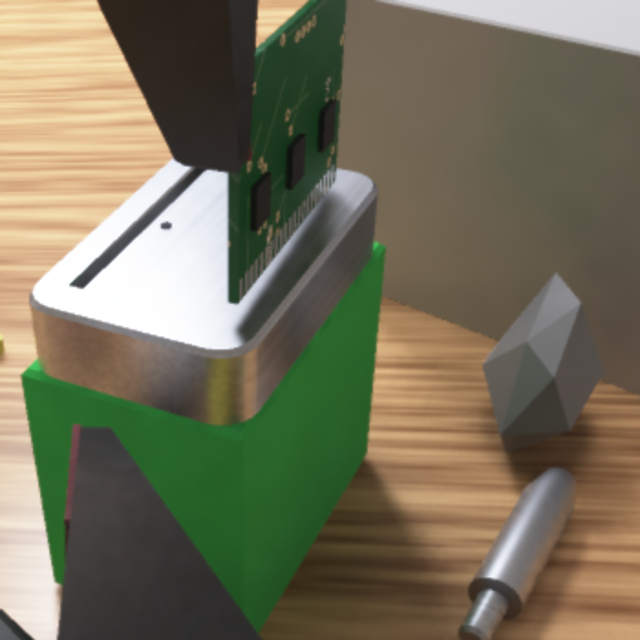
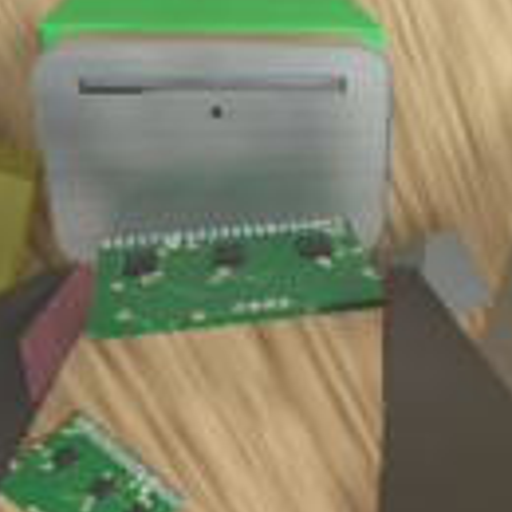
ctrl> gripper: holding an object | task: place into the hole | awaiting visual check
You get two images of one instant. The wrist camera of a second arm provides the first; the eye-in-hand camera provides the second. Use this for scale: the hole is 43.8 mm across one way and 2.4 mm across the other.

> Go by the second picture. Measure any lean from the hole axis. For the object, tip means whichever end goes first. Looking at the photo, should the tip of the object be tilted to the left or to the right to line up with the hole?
To the right.
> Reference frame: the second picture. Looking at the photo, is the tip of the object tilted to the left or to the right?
To the left.
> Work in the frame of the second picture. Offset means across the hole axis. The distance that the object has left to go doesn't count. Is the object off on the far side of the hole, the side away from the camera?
Yes
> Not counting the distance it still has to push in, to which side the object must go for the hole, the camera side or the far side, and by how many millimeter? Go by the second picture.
To the camera side, 25.5 mm.
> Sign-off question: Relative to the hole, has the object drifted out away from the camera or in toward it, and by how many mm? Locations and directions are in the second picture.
Out away from the camera, 25.5 mm
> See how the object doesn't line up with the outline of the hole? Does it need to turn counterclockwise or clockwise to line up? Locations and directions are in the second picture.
clockwise
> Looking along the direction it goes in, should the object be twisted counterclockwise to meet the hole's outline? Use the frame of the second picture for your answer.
No.
